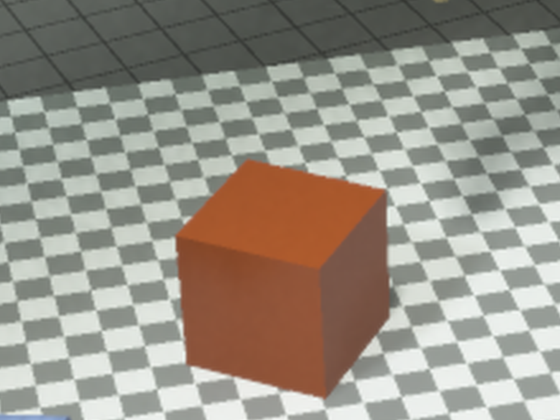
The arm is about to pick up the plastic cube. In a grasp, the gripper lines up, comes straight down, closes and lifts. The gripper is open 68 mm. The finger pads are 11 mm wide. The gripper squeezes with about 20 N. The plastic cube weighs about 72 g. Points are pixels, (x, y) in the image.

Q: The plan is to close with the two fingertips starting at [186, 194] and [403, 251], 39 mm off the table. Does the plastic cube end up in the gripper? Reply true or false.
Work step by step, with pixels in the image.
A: Way in: clear.
The fingers overlap it by 4 mm from their tips.
Width at the pads: 42 mm
Once gripped, the pads press on it head-on.
Weight: about 72 g
Center of mass: [285, 277], 2 mm horizontally from the middle of where it's gripped
The pads can hold that.
Answer: true
